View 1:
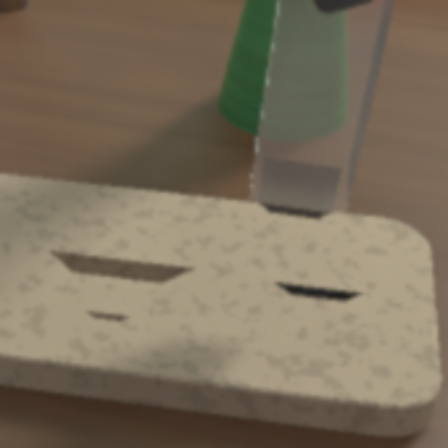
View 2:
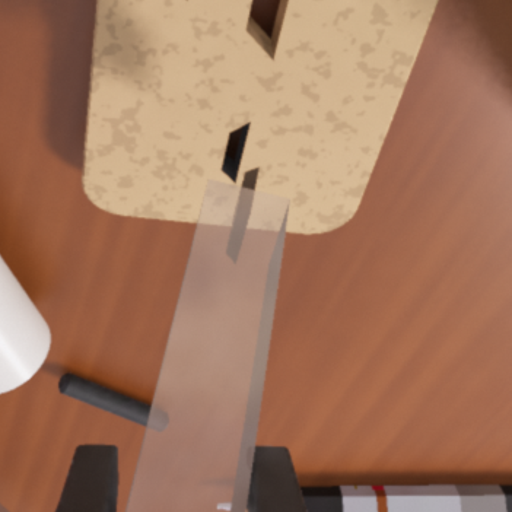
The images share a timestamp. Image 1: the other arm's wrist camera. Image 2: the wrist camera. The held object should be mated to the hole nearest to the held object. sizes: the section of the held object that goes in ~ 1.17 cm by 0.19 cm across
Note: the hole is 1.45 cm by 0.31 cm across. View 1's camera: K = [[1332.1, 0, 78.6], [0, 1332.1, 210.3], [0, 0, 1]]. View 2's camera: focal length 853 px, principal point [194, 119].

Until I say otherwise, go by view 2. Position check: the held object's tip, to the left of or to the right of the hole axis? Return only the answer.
Right
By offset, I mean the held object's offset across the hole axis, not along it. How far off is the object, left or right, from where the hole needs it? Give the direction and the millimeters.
1.6 mm right
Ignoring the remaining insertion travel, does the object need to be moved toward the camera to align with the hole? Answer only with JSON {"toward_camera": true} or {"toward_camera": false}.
{"toward_camera": false}
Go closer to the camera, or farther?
Farther.
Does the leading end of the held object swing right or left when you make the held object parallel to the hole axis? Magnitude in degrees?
11 degrees left
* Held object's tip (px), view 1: [293, 212]
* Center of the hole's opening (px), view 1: [318, 292]
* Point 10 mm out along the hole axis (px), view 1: [326, 241]
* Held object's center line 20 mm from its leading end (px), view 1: [312, 113]
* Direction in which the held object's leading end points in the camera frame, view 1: [-0.02, 0.71, 0.70]
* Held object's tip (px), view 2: [246, 190]
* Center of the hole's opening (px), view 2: [234, 152]
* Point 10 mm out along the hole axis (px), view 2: [236, 194]
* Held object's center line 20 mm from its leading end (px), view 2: [225, 294]
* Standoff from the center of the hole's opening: 14.5 mm
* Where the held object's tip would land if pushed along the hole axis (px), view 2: [242, 128]
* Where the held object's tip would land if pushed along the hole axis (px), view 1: [283, 287]
